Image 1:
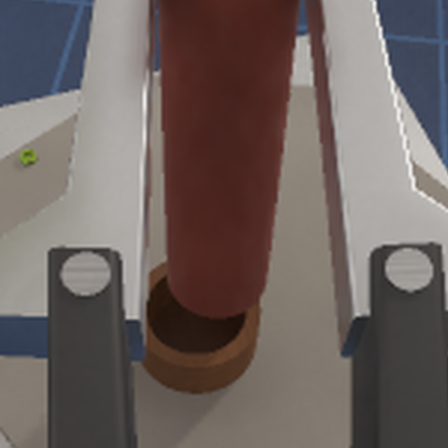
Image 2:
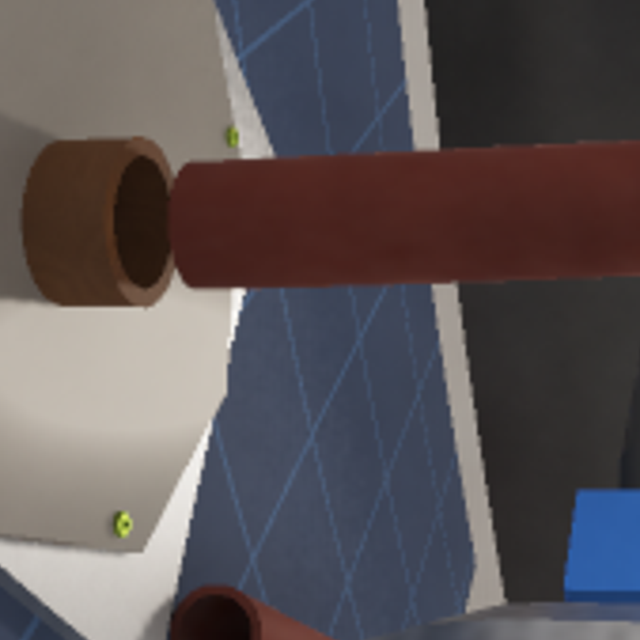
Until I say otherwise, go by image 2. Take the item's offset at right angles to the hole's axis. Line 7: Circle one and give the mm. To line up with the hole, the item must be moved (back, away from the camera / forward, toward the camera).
Forward, toward the camera, 6.6 mm
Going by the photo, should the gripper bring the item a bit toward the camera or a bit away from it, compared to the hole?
A bit toward the camera, 6.6 mm.
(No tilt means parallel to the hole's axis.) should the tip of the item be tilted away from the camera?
yes
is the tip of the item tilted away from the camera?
no
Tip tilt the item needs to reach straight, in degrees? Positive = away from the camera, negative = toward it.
+2°
